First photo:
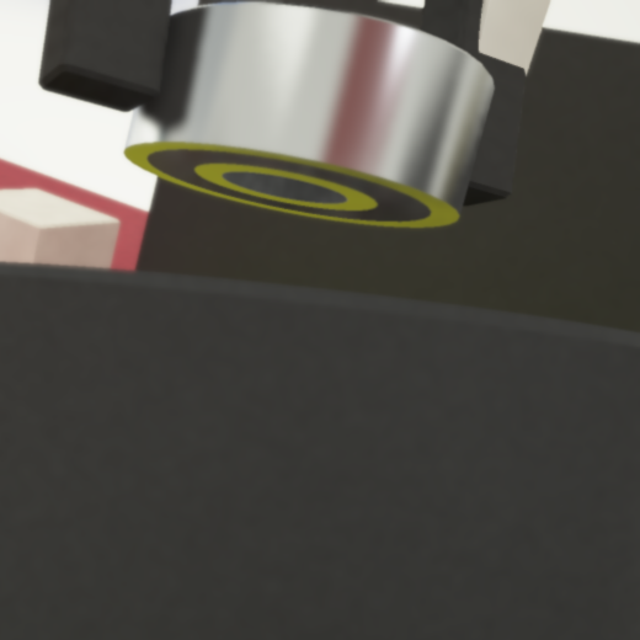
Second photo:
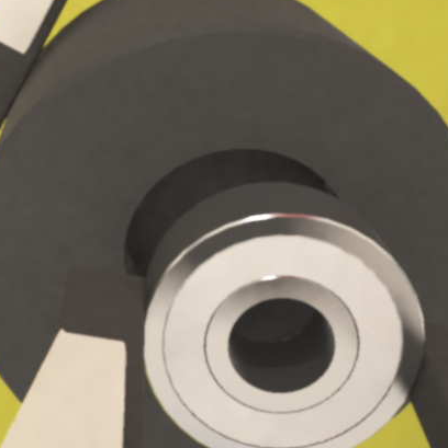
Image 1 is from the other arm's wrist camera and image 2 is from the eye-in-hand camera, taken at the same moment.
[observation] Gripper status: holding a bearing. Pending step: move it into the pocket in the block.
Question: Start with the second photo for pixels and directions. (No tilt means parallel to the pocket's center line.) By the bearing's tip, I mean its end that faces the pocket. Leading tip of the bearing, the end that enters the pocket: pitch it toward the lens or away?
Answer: Toward the lens

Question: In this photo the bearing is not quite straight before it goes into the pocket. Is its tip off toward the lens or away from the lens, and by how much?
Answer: Away from the lens, 6°

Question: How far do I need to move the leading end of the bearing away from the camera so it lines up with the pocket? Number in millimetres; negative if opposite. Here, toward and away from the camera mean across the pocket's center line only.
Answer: -1.2

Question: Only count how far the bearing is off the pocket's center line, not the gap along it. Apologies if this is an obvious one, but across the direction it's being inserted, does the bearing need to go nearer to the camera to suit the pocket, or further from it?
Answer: nearer

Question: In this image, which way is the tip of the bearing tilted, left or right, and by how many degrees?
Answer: Right, 2 degrees

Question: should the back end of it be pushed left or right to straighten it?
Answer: right
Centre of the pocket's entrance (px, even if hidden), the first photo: (286, 311)
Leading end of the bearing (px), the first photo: (283, 188)
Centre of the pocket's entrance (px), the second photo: (237, 255)
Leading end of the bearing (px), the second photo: (268, 300)
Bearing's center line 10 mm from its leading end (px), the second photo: (277, 334)
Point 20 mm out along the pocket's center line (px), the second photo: (260, 325)
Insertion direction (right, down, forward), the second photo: [0.00, -0.34, 0.94]
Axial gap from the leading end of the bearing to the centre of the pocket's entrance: 13.0 mm
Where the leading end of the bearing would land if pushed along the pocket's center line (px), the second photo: (252, 257)
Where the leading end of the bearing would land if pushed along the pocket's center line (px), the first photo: (267, 308)

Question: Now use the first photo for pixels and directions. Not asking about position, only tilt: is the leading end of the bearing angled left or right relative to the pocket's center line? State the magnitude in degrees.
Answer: 7 degrees left

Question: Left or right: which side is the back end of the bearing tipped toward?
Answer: Right

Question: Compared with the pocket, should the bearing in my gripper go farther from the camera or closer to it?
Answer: It should go farther from the camera.

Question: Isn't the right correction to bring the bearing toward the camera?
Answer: No
